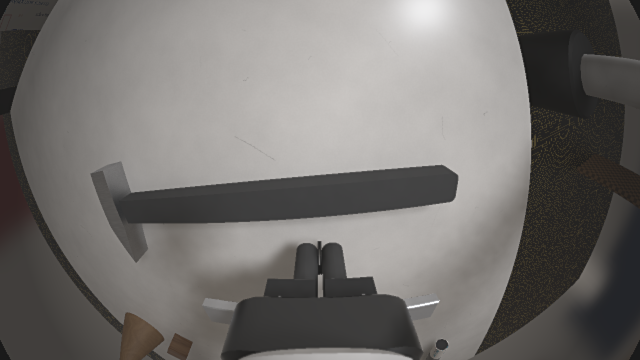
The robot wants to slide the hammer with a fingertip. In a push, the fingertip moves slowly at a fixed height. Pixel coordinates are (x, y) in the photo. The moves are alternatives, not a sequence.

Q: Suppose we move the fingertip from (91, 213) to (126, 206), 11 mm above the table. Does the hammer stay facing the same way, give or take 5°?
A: Yes.

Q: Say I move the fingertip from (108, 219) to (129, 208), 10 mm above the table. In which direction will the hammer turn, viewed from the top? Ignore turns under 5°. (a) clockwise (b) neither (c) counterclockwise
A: b

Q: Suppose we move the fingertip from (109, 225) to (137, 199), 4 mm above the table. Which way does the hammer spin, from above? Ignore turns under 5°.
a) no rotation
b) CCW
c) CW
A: a

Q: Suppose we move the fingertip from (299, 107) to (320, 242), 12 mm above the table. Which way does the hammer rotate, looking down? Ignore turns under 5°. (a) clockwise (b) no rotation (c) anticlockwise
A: a

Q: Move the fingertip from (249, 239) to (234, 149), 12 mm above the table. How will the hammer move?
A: It slides, and turns counterclockwise by about 25° (seen from above).

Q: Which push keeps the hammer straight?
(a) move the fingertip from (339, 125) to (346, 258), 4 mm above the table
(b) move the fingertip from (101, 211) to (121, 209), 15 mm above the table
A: (b)

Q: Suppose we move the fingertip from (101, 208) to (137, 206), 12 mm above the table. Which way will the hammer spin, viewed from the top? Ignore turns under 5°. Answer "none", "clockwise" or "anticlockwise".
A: none

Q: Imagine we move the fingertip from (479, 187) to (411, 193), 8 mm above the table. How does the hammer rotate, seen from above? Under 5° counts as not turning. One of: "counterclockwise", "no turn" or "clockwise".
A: no turn
